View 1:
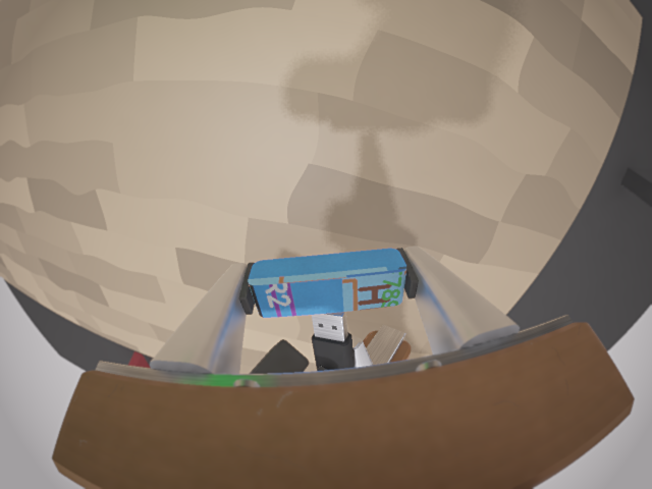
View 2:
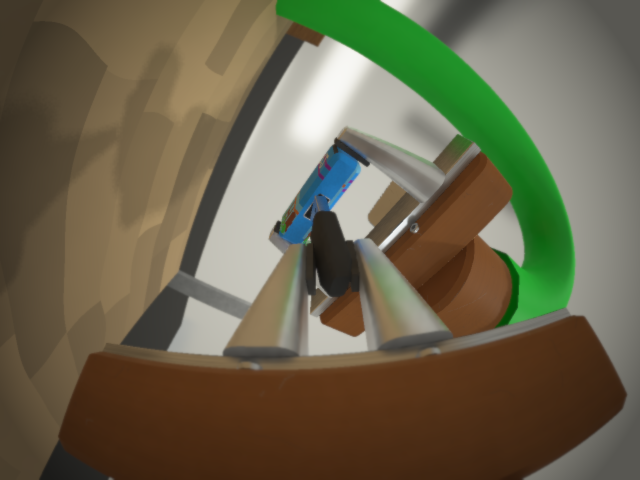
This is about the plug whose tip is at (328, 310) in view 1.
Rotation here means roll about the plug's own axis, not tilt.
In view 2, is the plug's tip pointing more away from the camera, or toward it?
away
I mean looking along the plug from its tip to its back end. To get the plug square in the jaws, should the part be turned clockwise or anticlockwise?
clockwise
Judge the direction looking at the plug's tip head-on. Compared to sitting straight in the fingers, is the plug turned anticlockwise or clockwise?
anticlockwise
